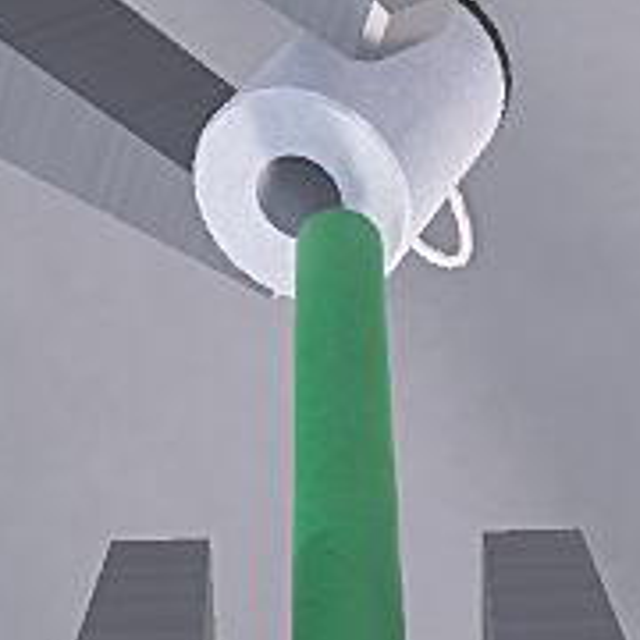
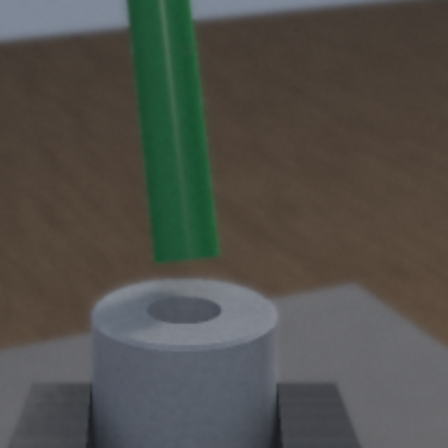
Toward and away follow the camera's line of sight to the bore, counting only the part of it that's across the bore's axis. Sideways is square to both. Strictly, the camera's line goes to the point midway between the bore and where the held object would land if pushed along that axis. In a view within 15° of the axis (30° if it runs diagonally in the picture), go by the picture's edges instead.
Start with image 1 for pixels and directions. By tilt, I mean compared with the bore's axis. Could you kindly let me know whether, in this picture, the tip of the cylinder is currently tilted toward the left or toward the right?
The tip is tilted toward the left.
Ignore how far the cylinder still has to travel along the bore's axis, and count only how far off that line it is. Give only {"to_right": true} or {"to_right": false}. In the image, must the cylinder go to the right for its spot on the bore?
{"to_right": false}
